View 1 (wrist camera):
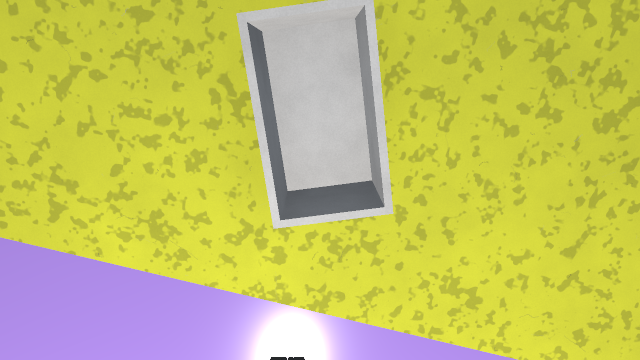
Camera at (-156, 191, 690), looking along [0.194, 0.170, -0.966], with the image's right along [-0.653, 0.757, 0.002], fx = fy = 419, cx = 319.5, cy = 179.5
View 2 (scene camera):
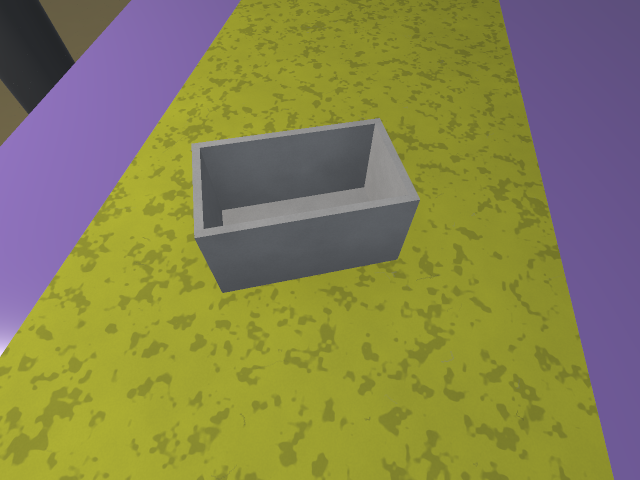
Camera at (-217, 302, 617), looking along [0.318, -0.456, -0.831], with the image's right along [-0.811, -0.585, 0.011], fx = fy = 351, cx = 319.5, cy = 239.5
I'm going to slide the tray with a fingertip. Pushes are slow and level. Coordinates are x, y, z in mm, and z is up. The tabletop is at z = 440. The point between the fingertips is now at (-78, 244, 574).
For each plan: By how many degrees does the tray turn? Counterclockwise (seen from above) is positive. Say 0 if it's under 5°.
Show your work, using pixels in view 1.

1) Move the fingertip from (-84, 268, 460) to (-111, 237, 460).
Center of mass: (319, 112)
Path: (337, 249) to (329, 183)
The line of the push goes through the center of mass.
That leaves almost no lever to turn it.
Answer: 0
